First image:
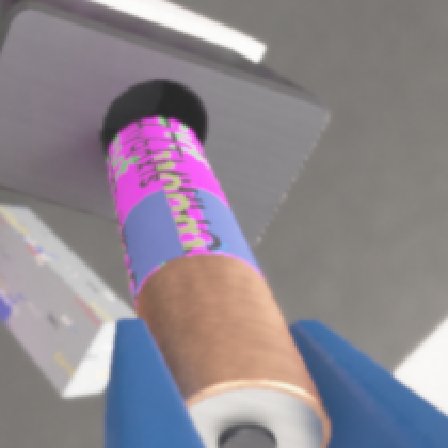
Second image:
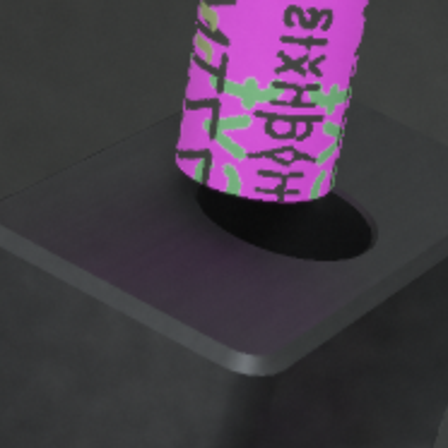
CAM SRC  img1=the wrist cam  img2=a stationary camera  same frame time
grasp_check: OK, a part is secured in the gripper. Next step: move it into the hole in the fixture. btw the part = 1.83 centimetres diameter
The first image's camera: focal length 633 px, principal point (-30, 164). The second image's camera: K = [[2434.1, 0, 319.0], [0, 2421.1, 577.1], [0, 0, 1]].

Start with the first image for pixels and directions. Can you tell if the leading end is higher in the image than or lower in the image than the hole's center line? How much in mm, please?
lower, 4.7 mm
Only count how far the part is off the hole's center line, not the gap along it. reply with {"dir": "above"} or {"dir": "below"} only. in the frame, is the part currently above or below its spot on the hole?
{"dir": "below"}
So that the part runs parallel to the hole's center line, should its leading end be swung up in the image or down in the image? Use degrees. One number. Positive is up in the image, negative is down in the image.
-6
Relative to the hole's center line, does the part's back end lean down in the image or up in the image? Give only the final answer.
down
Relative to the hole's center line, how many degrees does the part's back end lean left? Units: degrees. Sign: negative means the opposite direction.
+6
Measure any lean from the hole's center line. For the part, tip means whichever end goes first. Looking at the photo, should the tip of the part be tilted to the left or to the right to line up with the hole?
To the left.
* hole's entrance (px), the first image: (153, 131)
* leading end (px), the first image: (152, 158)
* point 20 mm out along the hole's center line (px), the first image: (185, 172)
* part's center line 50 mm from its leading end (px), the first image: (212, 341)
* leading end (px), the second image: (254, 173)
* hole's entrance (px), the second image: (286, 210)
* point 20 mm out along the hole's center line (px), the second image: (332, 53)
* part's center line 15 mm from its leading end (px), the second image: (276, 47)
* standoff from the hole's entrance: 2.9 mm
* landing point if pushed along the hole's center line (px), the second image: (248, 195)
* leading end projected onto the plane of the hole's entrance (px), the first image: (148, 153)
